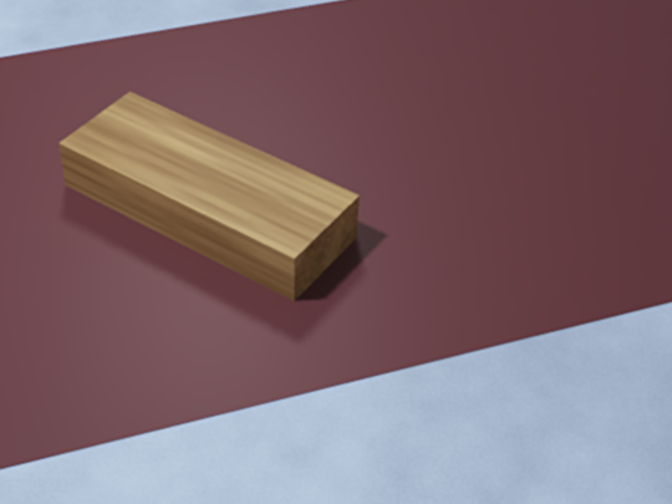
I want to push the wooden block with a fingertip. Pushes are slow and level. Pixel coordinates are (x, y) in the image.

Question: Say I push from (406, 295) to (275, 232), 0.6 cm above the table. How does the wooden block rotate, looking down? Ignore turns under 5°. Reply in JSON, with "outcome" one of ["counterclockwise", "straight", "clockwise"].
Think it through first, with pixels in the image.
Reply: In the image, it goes mostly left.
The center of mass is at (206, 189). Projected to the push's height, it's at (207, 199).
The push's line passes through the center of mass.
Pushing left, through the center of mass, slides it with almost no turn.
Answer: {"outcome": "straight"}
